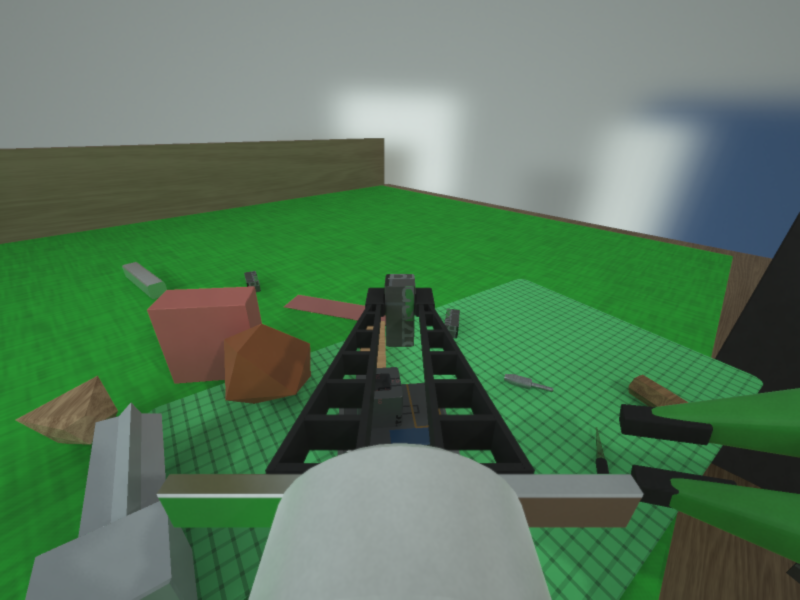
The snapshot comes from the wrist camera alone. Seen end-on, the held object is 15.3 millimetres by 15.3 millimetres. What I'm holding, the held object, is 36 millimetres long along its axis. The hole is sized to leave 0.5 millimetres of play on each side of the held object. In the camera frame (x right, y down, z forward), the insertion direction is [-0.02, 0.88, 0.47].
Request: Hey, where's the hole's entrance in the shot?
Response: (378, 382)
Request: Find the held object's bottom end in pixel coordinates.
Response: (400, 338)
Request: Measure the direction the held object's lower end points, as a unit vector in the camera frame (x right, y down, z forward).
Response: [0.00, 0.89, 0.46]
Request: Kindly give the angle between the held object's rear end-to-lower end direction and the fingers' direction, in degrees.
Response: 90.0
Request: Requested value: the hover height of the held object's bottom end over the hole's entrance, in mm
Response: 44.4
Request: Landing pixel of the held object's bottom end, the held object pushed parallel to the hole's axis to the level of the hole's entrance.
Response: (398, 398)
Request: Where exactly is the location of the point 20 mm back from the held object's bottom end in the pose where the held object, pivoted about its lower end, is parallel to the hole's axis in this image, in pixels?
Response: (400, 307)
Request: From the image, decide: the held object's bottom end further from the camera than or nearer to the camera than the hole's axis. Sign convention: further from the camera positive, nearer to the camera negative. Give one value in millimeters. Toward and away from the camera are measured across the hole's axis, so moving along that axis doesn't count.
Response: -14.3
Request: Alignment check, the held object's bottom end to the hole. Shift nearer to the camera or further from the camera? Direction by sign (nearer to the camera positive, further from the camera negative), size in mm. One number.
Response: -14.3
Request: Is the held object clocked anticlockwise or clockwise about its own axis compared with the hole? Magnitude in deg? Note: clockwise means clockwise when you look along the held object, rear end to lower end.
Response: 7.3° clockwise
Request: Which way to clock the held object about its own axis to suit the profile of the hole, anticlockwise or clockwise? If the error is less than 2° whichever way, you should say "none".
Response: Anticlockwise
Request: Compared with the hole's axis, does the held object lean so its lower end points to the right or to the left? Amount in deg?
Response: 1.4° right
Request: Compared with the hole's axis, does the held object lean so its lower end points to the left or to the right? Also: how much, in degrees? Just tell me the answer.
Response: 1.4° right
